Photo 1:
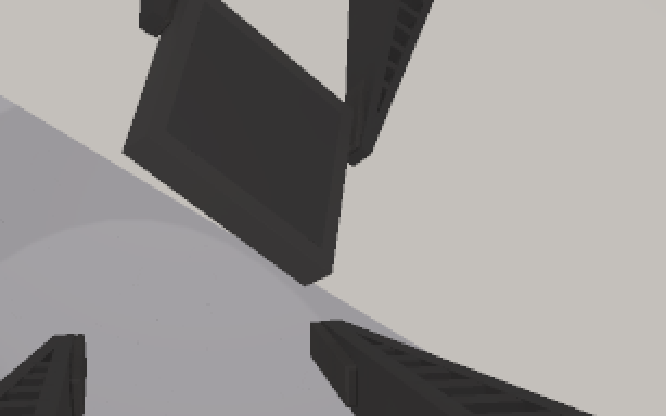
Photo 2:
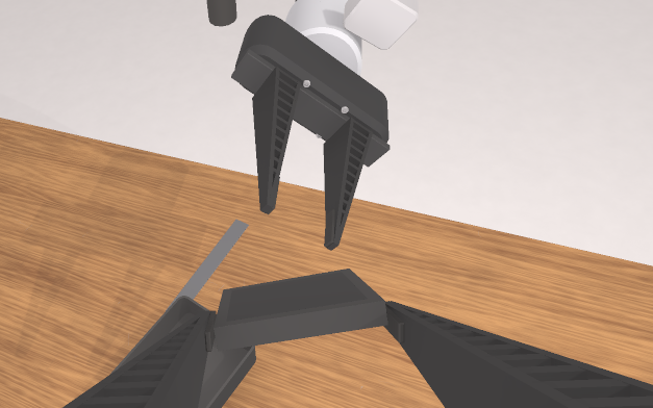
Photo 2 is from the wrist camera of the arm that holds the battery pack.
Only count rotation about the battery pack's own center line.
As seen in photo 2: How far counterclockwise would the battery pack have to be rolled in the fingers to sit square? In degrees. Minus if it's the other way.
-6.5
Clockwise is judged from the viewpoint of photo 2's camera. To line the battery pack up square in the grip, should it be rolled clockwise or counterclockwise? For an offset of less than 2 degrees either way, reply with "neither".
Clockwise
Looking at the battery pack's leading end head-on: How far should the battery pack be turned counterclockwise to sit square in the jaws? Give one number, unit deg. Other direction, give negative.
+6.5
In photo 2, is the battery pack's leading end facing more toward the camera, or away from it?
Away
